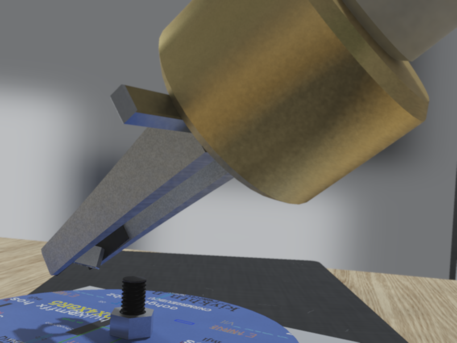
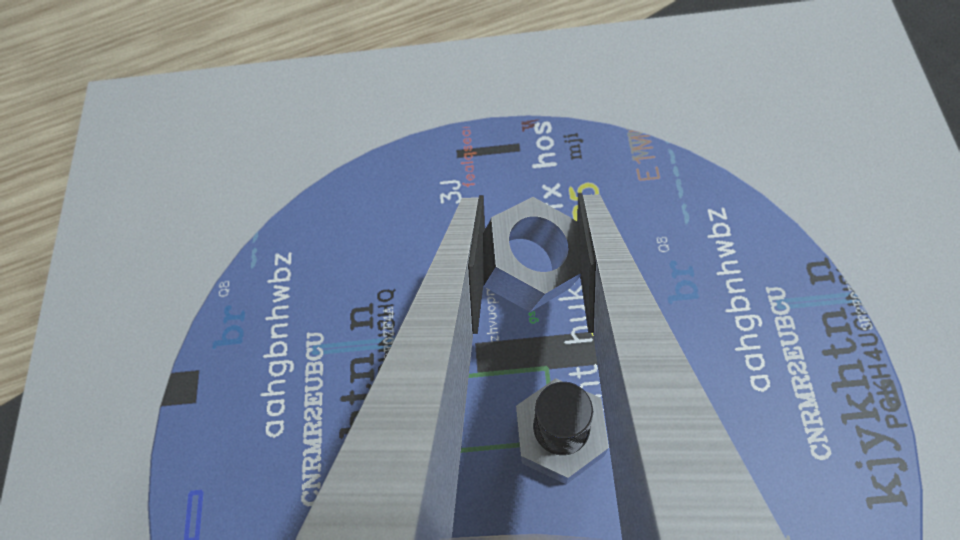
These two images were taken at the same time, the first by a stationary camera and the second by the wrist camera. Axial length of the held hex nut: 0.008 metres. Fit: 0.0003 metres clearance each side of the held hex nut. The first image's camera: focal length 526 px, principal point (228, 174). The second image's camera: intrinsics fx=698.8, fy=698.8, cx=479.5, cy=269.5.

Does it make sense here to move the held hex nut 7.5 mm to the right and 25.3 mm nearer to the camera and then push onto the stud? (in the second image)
Not yet. Tilt the held hex nut's rear end 18° to the left, pivoting on its bottom. Then make that move, and slide it straight on.
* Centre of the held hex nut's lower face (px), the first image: (78, 264)
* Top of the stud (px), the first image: (134, 278)
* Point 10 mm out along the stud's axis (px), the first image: (135, 253)
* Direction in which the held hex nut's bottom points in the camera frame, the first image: [-0.22, 0.94, -0.25]
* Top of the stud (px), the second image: (564, 408)
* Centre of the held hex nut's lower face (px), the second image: (524, 265)
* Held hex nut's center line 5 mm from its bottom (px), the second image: (532, 252)
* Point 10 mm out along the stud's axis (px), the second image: (566, 392)
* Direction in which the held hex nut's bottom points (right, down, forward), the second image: [-0.24, 0.42, 0.87]
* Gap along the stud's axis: 2.6 mm
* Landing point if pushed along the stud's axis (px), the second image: (524, 271)
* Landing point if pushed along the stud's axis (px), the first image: (78, 270)
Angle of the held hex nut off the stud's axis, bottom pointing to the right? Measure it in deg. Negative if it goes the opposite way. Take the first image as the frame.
-12
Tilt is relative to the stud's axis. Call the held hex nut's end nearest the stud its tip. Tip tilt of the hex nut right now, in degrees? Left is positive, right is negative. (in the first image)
+12°
